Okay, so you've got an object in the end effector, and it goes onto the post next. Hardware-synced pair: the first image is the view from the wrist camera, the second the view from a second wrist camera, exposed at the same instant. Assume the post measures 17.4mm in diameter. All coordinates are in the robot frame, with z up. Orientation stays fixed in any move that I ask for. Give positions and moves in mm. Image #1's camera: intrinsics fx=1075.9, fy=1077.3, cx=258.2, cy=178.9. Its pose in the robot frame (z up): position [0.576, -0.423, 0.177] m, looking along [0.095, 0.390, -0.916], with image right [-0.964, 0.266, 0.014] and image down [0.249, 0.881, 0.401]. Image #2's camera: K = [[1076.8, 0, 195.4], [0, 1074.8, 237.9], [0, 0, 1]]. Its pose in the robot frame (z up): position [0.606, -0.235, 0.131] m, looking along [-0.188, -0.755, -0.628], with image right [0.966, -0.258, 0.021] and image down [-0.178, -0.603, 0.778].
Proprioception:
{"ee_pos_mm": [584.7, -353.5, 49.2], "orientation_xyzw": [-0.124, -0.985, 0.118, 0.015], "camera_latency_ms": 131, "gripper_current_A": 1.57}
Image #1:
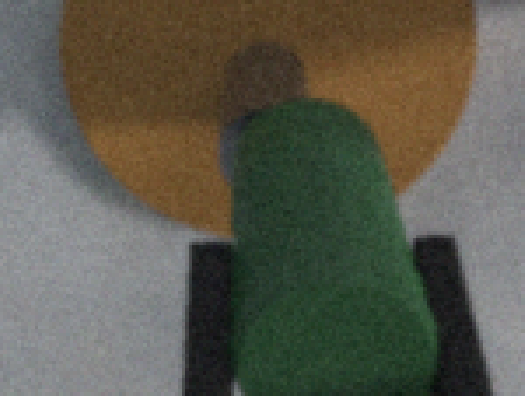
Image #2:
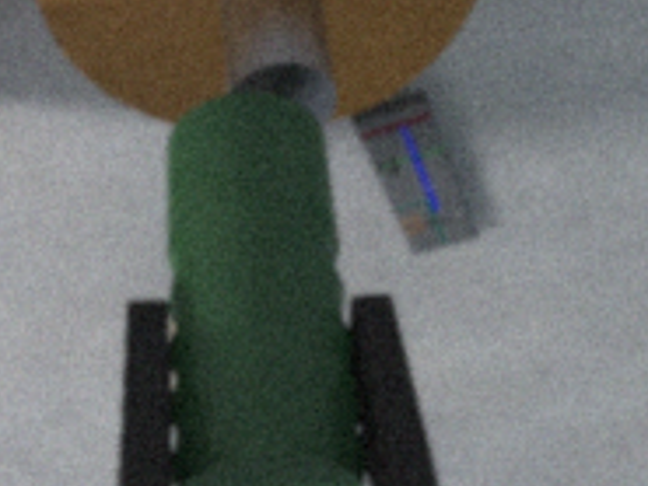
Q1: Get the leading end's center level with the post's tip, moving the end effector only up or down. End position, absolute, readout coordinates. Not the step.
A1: [584.7, -353.5, 40.6]
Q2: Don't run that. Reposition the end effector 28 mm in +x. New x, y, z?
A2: [612.7, -353.5, 49.2]
